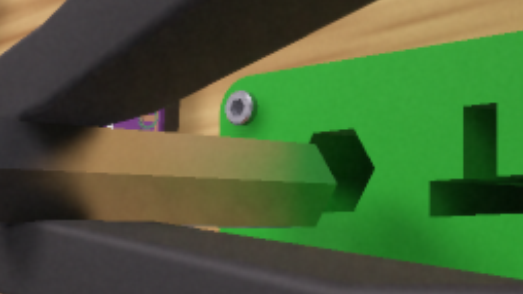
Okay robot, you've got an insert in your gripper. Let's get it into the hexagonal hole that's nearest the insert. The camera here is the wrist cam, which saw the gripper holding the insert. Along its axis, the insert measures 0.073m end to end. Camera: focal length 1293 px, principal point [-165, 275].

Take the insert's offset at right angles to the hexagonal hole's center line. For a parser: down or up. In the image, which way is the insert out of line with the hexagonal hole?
down

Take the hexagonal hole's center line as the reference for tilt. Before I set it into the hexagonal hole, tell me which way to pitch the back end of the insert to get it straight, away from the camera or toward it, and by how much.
Away from the camera by 5°

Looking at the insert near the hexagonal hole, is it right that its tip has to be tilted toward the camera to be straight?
Yes

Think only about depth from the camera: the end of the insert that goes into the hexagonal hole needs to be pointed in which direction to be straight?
Toward the camera
